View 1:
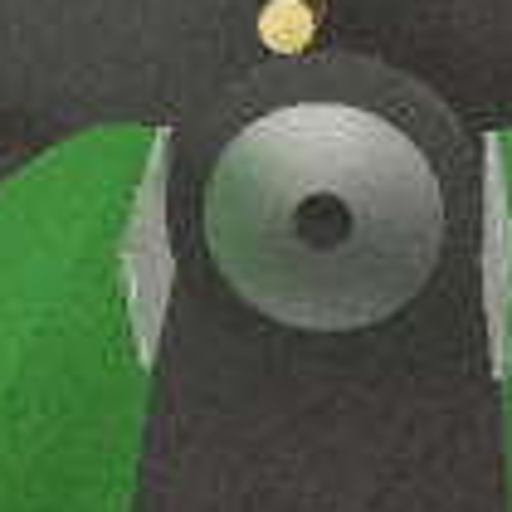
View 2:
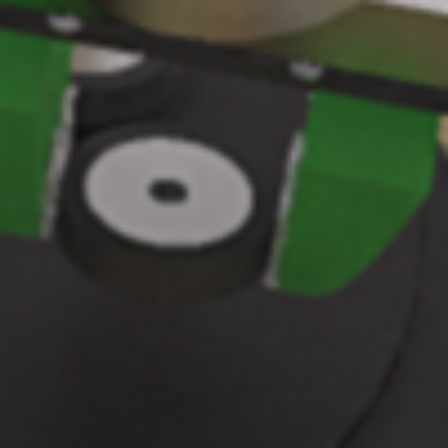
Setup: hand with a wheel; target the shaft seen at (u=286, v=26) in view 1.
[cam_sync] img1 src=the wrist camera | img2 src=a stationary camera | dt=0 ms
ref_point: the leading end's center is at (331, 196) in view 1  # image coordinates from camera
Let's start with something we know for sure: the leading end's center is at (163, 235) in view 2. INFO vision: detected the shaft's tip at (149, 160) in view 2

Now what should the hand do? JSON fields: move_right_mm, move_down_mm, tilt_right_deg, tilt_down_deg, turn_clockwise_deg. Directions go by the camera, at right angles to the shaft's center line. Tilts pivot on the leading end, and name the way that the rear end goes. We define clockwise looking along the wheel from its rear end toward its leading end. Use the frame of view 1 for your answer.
{"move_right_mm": -5.1, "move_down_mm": -19.6, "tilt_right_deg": 2, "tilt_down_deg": 0, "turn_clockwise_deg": 0}
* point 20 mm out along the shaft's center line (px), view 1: (264, 50)
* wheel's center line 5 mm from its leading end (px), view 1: (326, 209)
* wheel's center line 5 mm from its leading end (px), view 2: (166, 212)
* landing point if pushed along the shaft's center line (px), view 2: (162, 242)
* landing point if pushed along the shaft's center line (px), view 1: (331, 193)
